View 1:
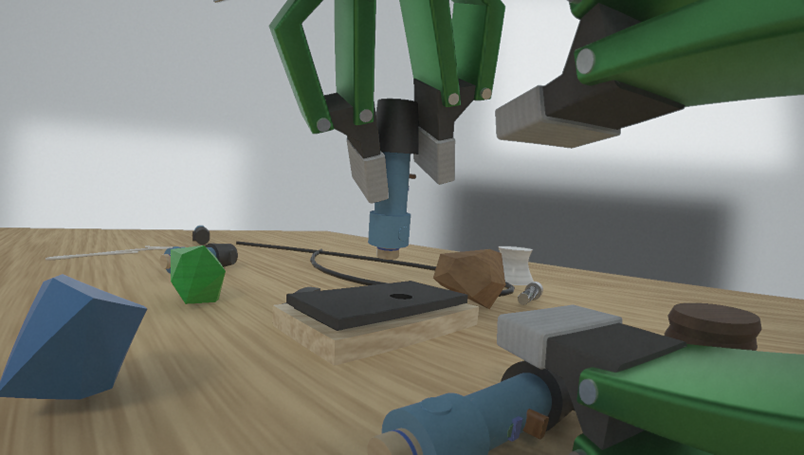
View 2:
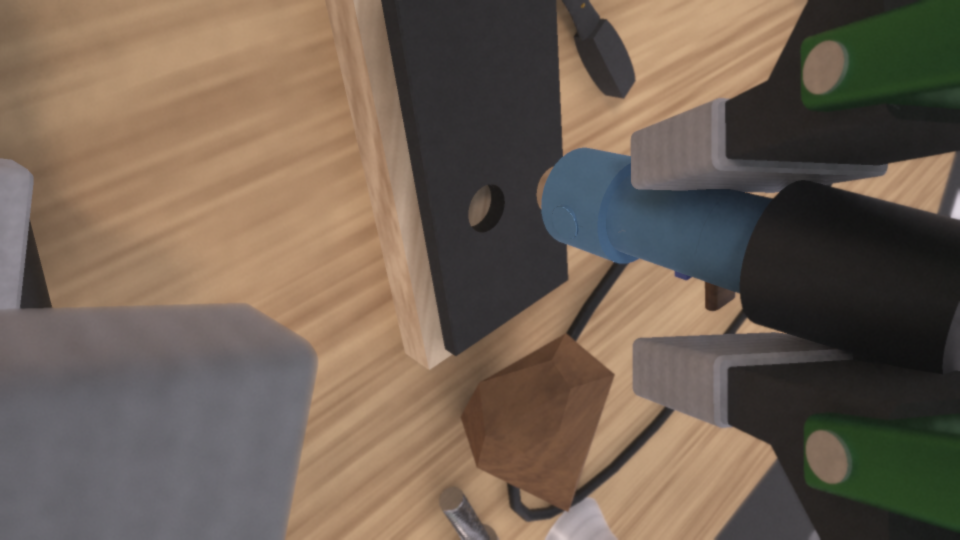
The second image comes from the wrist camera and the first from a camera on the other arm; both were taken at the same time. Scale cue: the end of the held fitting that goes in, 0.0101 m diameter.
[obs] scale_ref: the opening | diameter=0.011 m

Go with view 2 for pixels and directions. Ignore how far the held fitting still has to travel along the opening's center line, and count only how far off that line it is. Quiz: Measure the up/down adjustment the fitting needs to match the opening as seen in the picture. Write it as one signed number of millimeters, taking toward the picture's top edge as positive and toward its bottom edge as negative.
-8.3 mm
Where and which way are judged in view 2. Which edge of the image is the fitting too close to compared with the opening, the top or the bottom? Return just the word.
top
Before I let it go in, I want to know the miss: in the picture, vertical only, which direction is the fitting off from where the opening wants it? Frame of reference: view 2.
Up
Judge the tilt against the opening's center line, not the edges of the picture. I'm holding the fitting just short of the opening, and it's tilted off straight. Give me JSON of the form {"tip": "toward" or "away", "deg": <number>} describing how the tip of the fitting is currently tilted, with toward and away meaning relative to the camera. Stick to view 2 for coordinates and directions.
{"tip": "away", "deg": 8}
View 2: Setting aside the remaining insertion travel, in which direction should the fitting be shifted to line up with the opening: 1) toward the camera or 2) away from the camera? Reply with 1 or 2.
2
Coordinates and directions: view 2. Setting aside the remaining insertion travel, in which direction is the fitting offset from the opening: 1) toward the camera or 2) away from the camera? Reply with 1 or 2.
1
